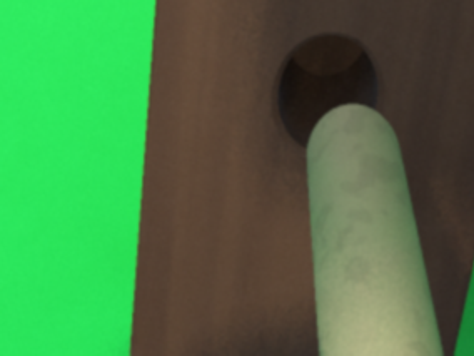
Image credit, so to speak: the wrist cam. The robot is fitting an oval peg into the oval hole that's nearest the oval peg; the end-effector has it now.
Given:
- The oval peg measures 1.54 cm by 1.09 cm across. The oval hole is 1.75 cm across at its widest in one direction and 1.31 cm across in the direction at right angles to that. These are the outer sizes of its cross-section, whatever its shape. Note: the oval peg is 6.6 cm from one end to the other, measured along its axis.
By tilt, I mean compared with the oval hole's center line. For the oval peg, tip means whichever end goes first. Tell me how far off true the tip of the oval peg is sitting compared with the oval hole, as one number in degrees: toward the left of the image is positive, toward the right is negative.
3°

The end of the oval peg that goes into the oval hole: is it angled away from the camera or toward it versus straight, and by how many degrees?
Toward the camera, 3°

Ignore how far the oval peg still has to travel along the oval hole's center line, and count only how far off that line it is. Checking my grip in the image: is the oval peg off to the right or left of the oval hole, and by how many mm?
Right, 2.9 mm

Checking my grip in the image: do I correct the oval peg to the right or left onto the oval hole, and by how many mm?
Left, 2.9 mm

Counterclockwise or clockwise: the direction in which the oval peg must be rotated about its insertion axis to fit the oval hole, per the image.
clockwise

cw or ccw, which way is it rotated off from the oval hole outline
ccw

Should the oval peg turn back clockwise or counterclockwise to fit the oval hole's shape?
clockwise
